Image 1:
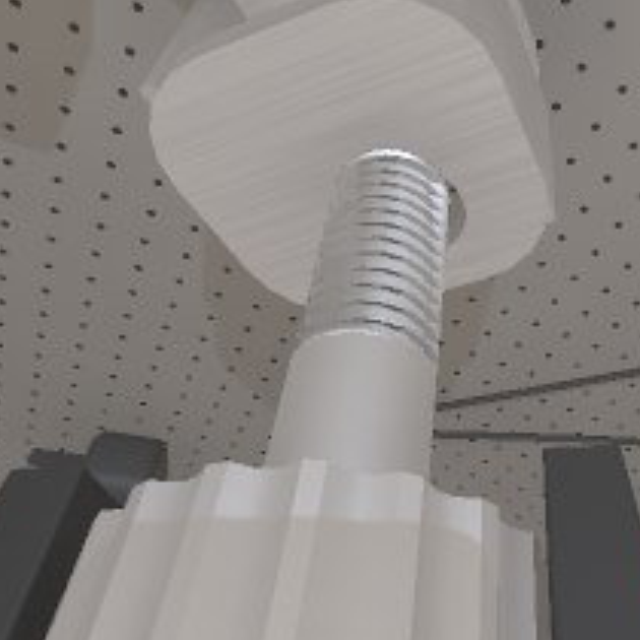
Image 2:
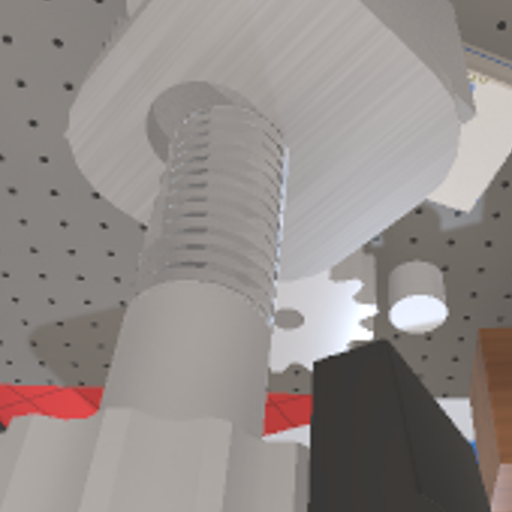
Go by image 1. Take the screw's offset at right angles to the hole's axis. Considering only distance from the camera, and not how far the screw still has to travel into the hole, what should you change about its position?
Move it farther from the camera

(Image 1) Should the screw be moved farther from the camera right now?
Yes

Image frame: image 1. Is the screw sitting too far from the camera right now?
No

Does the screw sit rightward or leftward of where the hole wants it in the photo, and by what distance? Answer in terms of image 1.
Leftward, 2.9 mm

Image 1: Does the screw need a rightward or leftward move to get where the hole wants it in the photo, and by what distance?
Rightward, 2.9 mm
